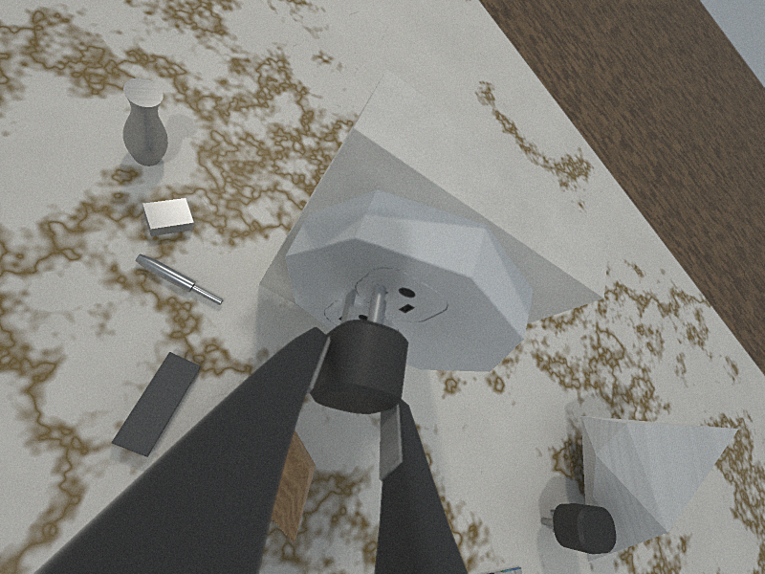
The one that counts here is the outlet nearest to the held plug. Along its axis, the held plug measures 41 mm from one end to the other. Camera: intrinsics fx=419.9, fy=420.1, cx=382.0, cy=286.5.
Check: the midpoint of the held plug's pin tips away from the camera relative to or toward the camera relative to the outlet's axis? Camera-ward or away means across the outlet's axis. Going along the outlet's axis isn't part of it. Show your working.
Tip at [372, 292], outlet at [399, 297]
Gap along the axis ≈ 5.6 mm
Pushed straight in, it lands at [377, 280]
Its miss has a component of 8.0 px toward the camera
Scale that way ≈ 1.25 px/mm
Offset = 8.0 / 1.25 = 6.4 mm
Answer: toward
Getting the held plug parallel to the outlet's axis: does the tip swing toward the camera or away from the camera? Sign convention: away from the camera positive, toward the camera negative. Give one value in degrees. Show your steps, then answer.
Tip at [372, 292]
30 mm back along its center line: [358, 371]
If it were straight, that would be at [342, 366]
The difference has a component of 0.2 px away from the camera
At about 0.88 px/mm, that's 0.2 / 0.88 = 0.2 mm
Its back end leans asin(0.2 / 30) = 0° that way
Answer: 0
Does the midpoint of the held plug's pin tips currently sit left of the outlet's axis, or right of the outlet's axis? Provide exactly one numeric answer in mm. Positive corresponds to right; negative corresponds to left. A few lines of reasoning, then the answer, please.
Tip at [372, 292], outlet at [399, 297]
Gap along the axis ≈ 5.6 mm
Pushed straight in, it lands at [377, 280]
Its miss has a component of 26.5 px left
Scale that way ≈ 2.62 px/mm
Offset = 26.5 / 2.62 = 10.1 mm
Answer: -10.1
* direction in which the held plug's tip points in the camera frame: [0.15, -0.87, 0.47]
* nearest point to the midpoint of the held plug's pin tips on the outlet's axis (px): [395, 309]
